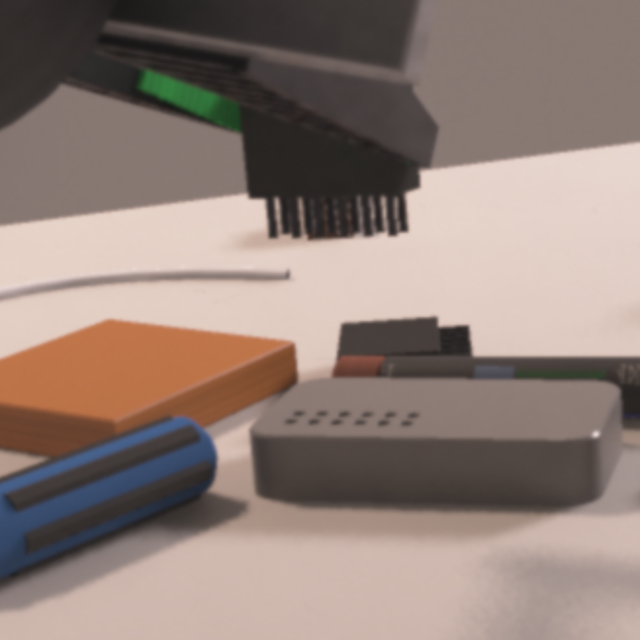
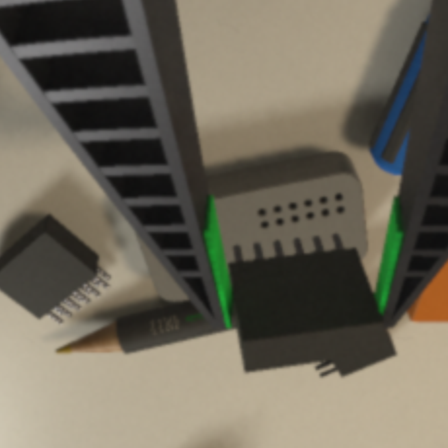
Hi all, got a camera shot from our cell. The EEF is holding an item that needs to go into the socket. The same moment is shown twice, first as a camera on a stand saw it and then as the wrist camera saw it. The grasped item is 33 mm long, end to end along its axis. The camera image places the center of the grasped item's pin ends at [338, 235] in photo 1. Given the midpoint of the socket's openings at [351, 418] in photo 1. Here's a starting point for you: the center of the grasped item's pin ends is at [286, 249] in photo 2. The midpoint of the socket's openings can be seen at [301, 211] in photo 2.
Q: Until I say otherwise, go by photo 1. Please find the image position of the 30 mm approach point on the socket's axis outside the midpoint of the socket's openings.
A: [340, 282]
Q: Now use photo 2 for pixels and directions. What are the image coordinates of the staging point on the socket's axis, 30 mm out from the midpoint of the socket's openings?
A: [316, 268]
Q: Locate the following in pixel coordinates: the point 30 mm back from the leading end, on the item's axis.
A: [310, 336]
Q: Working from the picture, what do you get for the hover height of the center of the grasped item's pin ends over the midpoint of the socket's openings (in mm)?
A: 45.2 mm
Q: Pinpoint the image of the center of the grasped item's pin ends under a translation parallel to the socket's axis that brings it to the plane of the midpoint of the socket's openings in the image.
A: [267, 160]
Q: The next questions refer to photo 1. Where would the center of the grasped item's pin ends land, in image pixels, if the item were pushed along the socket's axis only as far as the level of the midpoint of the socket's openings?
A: [356, 454]
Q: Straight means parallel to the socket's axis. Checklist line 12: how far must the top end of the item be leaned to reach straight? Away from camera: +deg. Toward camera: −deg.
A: -5°
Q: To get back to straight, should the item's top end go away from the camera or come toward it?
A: Toward
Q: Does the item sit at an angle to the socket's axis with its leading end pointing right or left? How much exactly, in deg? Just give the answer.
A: right, 1°
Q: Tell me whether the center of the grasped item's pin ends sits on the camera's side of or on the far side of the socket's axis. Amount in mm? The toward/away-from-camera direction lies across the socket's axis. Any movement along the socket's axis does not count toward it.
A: camera's side, 22.7 mm
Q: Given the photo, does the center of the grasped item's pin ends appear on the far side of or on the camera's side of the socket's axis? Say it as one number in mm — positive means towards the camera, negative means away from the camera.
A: 22.7
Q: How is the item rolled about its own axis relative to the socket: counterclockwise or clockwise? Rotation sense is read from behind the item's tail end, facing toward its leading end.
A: clockwise
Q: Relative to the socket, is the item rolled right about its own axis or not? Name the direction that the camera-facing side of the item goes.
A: no
